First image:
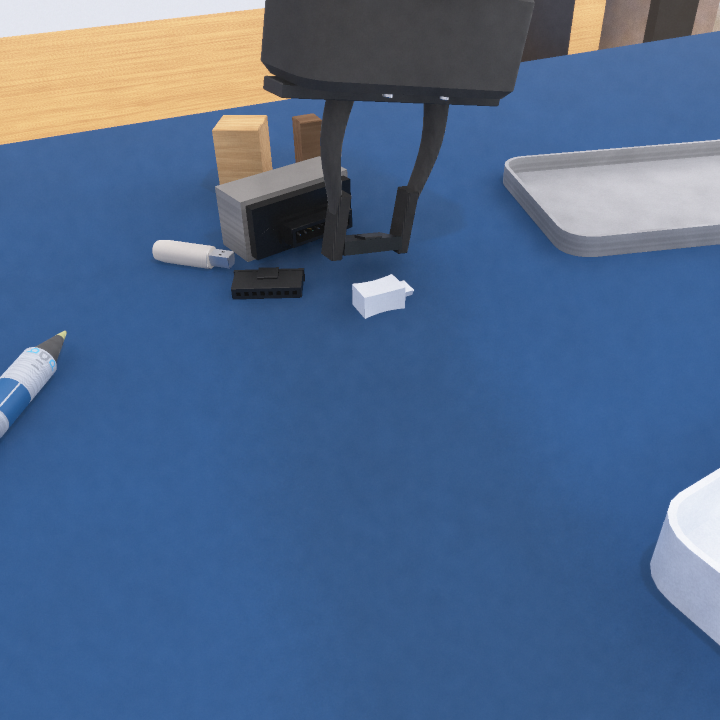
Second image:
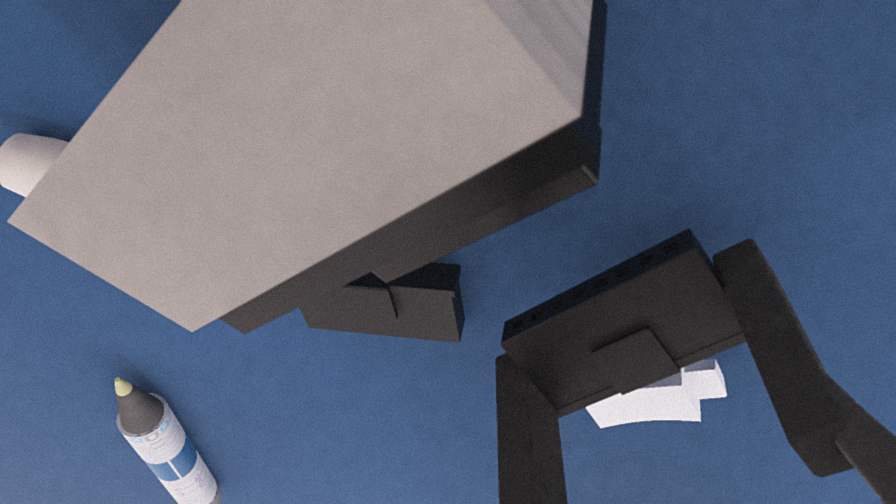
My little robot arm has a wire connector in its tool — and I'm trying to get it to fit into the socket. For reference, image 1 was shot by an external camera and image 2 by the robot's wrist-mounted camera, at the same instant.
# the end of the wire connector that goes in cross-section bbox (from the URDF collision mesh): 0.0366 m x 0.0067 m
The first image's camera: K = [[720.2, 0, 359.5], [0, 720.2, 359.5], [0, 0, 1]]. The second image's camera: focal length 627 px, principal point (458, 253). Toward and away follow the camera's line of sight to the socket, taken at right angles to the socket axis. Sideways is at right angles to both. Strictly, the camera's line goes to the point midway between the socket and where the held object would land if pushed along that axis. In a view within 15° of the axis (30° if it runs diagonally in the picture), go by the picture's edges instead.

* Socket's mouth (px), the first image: (323, 228)
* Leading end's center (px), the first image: (352, 240)
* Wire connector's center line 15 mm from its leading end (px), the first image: (369, 244)
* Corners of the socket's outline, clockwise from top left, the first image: (295, 231), (349, 213), (349, 224), (296, 243)
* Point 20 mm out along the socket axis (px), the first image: (344, 240)
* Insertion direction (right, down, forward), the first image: [-0.61, -0.46, 0.65]
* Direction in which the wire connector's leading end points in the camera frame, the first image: [-0.59, -0.26, 0.76]
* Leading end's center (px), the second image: (589, 288)
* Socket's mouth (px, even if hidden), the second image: (485, 213)
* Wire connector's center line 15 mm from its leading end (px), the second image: (635, 349)
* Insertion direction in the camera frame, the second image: [-0.66, -0.58, -0.48]
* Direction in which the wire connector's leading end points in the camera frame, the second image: [-0.61, -0.73, -0.32]
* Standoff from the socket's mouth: 22.9 mm
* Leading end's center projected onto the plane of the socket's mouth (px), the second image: (503, 204)
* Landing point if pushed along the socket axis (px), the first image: (328, 226)

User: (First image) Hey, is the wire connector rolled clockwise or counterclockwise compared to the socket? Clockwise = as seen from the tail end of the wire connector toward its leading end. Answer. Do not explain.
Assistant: Clockwise

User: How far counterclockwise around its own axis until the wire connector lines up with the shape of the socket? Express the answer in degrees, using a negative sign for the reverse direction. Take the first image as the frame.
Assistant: 12

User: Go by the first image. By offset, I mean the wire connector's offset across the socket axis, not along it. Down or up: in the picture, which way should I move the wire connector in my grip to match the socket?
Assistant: down

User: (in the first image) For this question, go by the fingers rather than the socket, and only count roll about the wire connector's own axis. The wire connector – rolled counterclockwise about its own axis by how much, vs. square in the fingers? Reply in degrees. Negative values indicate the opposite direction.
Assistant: 0

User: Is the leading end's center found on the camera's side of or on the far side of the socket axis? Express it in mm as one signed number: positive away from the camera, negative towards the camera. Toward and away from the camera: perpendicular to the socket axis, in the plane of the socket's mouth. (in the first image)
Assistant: 2.8

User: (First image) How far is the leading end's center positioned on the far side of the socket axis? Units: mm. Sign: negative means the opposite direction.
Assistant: 2.8

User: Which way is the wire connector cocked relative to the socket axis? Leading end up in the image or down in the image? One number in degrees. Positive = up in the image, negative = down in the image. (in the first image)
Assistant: -10

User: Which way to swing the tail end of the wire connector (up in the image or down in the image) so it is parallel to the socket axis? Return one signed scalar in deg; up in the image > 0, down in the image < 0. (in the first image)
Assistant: -10

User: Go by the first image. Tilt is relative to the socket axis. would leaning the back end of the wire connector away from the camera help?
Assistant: yes

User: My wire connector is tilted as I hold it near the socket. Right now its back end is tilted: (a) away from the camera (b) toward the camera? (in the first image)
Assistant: b

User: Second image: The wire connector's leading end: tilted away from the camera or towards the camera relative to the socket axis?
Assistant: Away

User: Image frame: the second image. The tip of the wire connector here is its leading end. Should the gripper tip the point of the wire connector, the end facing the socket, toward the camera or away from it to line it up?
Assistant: Toward the camera

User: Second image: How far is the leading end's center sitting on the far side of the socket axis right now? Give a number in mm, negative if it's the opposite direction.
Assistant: -2.2
